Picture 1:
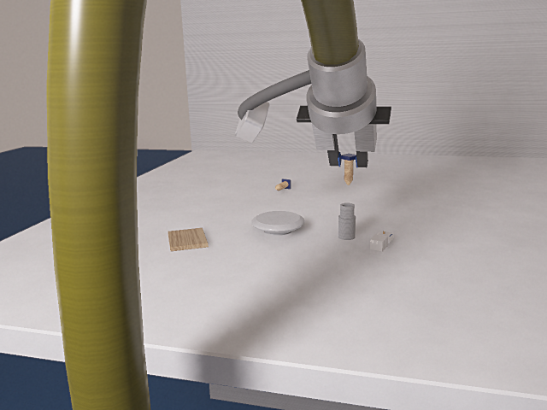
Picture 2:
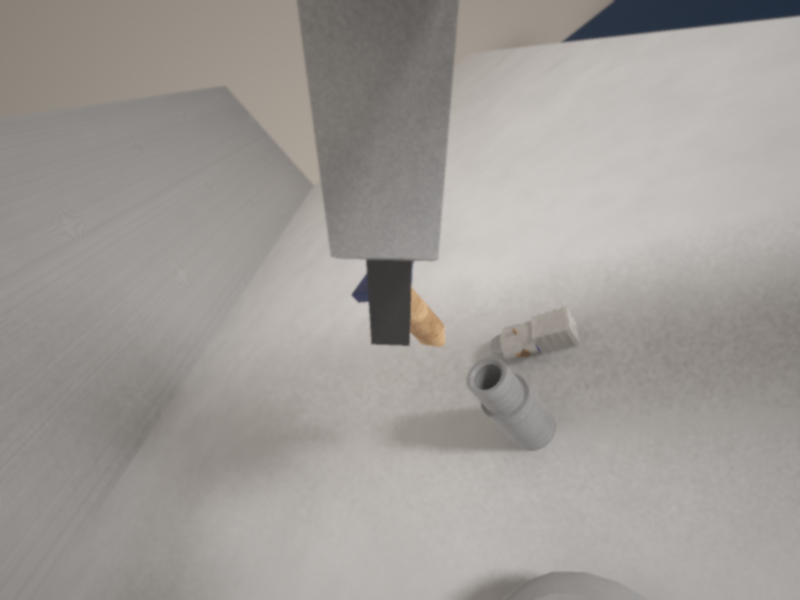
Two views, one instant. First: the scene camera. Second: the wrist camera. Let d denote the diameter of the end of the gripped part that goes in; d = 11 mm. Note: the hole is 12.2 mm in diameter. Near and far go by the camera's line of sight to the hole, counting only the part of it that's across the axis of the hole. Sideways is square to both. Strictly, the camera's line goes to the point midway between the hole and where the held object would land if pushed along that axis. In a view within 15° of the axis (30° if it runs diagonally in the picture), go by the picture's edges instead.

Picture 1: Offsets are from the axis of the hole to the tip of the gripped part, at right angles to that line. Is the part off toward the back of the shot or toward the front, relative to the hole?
Toward the back
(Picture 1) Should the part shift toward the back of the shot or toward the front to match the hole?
Toward the front
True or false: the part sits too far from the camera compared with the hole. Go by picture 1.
True
